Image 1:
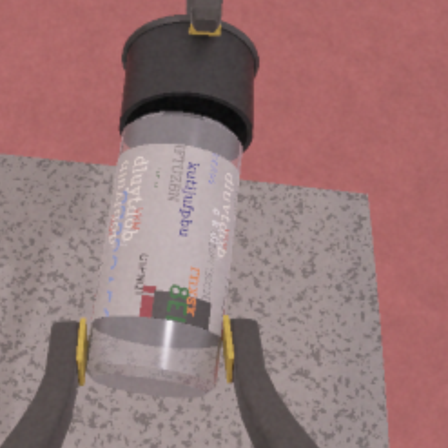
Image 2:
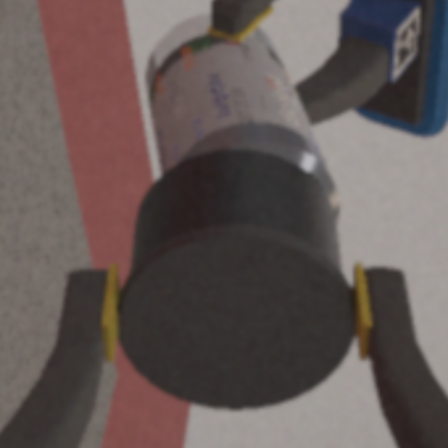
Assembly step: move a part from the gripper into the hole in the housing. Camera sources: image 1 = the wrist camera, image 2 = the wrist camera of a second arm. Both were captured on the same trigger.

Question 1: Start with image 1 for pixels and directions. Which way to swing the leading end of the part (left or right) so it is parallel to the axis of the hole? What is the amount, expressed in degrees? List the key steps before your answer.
Leading end at (183, 137)
50 mm back along its center line: (156, 332)
If it were straight, that would be at (171, 324)
The difference has a component of 14.6 px left
At about 4.43 px/mm, that's 14.6 / 4.43 = 3.3 mm
Its back end leans asin(3.3 / 50) = 4° that way, so its leading end points right
Answer: left, 4°

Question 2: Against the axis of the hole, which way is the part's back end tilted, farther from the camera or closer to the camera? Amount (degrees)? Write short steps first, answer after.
Leading end at (183, 137)
50 mm back along its center line: (156, 332)
If it were straight, that would be at (171, 324)
The difference has a component of 11.0 px farther from the camera
At about 1.57 px/mm, that's 11.0 / 1.57 = 7.0 mm
Its back end leans asin(7.0 / 50) = 8° that way, so its leading end points closer to the camera
Answer: farther, 8°

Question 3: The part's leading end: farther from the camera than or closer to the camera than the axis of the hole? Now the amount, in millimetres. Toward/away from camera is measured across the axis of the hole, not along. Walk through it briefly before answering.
Image 1: leading end at (183, 137), hole at (186, 133)
Image 2: leading end at (257, 223), hole at (235, 233)
Let g be the gap along the axis, d the offset away from image 1's camera, and s the offset to the right in image 1
s ≈ -0.7 mm
In image 1 it looks 1.0 mm out along the axis: 0.82 g + 0.57 d = 1.0
In image 2 it looks 3.8 mm across the axis (right is positive): -1.0 d - 0.01 s = 3.8
Solving: g = 3.9 mm, d = -3.8 mm
Answer: closer, 3.8 mm

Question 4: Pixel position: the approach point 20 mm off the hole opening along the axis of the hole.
(182, 200)

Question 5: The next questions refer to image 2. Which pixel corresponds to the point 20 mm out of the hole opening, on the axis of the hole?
(235, 169)

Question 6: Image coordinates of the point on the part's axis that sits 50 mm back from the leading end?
(220, 98)

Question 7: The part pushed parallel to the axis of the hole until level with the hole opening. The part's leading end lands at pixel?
(258, 236)

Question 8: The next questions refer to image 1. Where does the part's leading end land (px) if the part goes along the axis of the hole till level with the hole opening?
(183, 124)

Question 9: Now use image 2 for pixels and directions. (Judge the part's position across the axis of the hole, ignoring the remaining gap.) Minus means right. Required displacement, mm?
3.8 mm

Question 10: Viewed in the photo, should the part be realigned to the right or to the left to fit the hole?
Left
